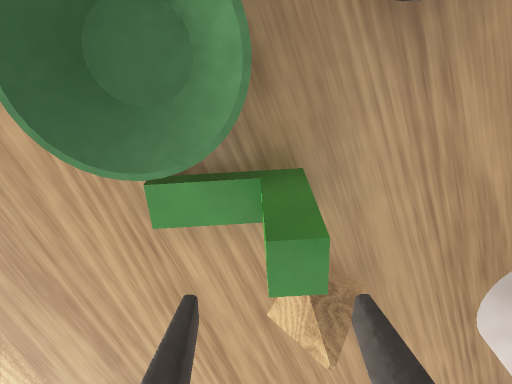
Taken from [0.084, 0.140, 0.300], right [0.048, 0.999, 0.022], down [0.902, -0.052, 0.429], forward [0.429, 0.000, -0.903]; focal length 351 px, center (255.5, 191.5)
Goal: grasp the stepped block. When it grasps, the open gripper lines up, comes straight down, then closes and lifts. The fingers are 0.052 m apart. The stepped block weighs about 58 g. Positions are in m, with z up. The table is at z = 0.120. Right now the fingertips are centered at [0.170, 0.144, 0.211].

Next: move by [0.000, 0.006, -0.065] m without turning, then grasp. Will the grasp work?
Yes.

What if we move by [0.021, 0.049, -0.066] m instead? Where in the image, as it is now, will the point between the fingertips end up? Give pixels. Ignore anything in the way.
[359, 242]
